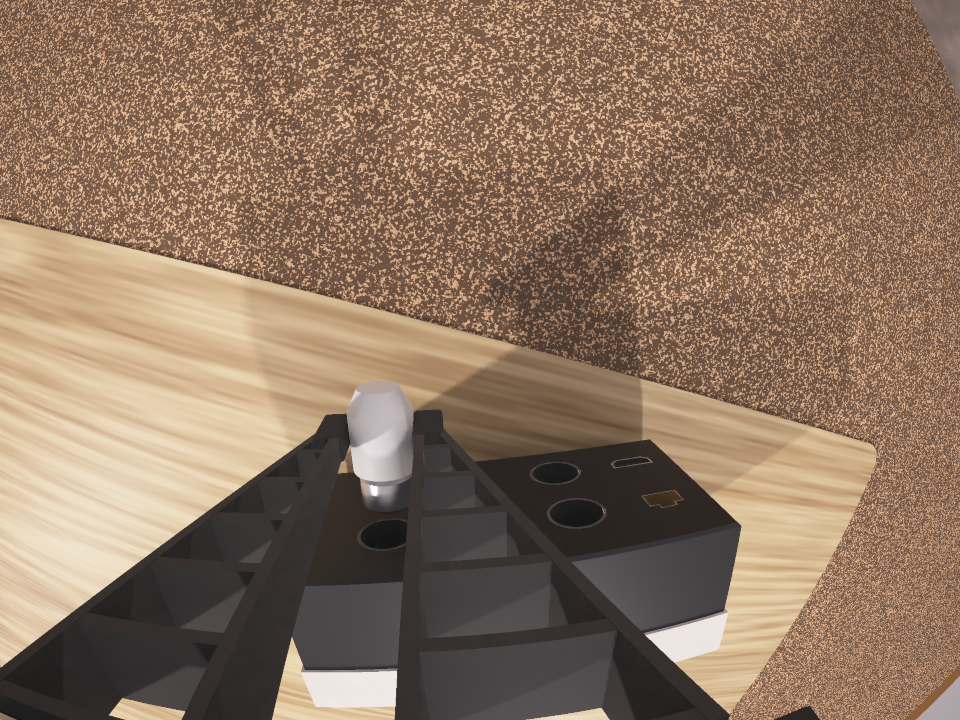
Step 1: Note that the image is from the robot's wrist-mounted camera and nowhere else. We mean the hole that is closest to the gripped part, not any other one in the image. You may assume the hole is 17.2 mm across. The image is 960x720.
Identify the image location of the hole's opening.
[387, 533]

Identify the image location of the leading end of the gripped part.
[389, 505]

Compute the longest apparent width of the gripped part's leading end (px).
36

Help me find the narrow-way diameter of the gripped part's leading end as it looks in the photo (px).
18

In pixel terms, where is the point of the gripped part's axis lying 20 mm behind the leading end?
[383, 449]

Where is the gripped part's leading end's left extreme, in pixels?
[371, 507]

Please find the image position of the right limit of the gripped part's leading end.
[407, 503]

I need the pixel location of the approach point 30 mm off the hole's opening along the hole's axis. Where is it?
[372, 447]

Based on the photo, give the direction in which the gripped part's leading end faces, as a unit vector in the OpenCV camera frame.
[0.03, 0.97, 0.25]

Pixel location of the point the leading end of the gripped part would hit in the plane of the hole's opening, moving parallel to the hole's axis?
[392, 522]

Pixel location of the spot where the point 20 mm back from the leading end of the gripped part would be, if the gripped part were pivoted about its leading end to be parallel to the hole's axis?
[380, 448]

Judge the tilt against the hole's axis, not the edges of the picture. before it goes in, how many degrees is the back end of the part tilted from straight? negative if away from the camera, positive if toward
+2°

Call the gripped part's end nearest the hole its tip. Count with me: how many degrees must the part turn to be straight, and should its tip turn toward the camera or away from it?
2 degrees, toward the camera.

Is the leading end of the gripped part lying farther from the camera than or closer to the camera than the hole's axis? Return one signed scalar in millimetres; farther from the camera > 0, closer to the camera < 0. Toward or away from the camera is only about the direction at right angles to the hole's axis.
6.9

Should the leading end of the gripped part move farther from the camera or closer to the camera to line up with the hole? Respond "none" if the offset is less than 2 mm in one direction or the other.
closer

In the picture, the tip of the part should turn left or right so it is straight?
right
